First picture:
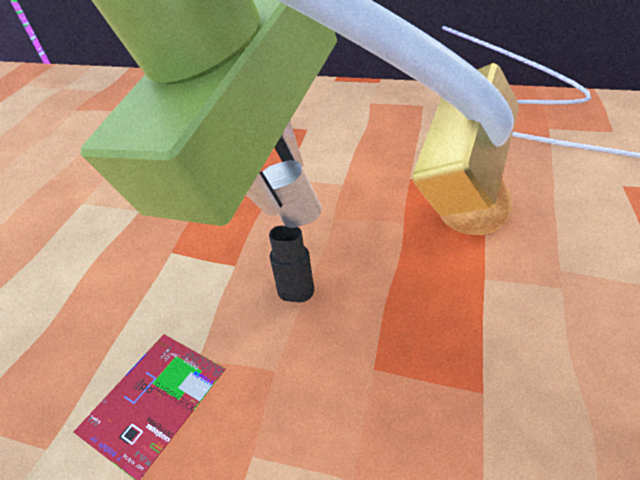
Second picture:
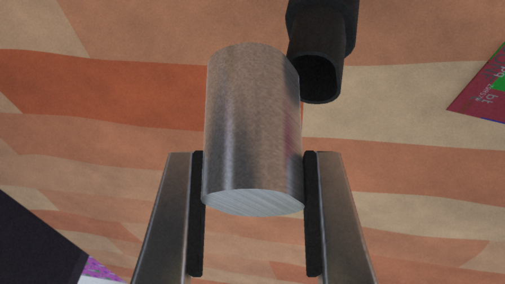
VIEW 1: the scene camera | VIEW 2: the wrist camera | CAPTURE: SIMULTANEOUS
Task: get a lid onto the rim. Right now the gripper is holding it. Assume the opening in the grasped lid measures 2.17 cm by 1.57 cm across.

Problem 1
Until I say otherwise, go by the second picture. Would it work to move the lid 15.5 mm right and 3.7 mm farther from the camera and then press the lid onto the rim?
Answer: No. Swing the lid's back end 12° left and 10° closer to the camera, pivoting on its leading end. Roll it 11° clockwise, as seen from its back end. Then make that move, and guide it straight on.
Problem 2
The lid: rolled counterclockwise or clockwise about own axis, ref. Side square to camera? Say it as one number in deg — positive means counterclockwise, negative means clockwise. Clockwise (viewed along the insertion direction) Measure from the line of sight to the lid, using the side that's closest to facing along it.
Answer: 27
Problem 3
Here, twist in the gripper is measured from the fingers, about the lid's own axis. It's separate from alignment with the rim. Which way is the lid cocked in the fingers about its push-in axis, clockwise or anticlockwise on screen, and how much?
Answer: anticlockwise, 27°
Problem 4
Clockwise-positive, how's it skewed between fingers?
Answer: -27°
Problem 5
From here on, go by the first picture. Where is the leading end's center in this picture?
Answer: (302,213)
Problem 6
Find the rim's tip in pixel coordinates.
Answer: (285,233)
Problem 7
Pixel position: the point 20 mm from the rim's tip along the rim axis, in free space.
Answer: (280,209)
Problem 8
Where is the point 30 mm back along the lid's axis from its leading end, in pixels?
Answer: (283,180)
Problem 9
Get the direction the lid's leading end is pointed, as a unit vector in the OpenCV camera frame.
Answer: [0.33, 0.58, 0.75]
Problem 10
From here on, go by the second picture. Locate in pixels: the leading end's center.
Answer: (254,72)
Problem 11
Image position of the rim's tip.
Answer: (312,79)
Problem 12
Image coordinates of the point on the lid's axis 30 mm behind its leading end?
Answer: (254,183)
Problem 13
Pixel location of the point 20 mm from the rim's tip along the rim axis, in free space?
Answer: (302,139)
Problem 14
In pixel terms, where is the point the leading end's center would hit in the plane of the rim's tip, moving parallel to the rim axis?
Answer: (258,58)
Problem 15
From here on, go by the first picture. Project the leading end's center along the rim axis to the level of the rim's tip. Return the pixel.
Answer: (302,219)
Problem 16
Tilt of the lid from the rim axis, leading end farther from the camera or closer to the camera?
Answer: Farther
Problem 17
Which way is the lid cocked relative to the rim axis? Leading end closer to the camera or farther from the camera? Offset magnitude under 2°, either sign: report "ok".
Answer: Farther
